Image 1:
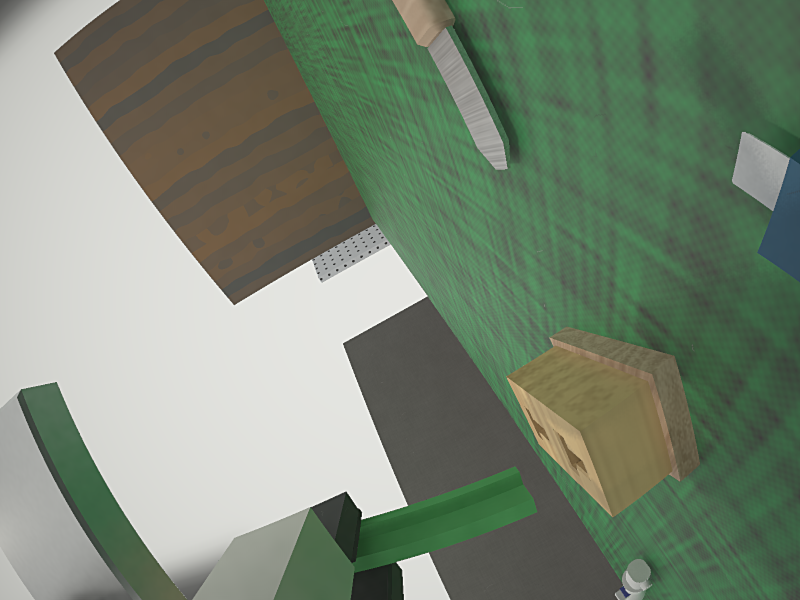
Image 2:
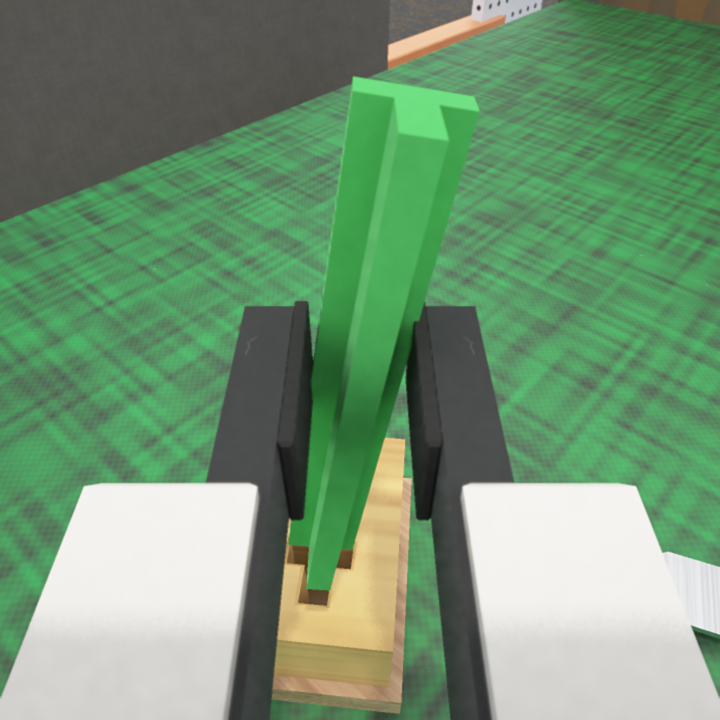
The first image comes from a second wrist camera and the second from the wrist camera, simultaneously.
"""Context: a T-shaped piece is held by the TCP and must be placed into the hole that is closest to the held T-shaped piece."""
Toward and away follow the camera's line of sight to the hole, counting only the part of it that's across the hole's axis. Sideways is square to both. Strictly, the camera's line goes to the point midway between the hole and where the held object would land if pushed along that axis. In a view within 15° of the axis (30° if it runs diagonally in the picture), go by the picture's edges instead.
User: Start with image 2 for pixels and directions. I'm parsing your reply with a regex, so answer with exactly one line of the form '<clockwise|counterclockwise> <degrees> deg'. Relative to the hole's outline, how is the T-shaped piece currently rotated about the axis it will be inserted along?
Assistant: counterclockwise 5.8 deg
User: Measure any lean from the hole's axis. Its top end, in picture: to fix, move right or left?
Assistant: left
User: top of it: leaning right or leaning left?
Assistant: right
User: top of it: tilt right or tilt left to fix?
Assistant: left
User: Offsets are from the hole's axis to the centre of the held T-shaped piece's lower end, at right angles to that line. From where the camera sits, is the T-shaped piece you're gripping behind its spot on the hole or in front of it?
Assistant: In front
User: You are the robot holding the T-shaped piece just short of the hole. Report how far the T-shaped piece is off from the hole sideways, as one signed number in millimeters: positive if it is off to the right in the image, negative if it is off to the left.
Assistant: +1 mm
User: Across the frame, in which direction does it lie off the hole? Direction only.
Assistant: right
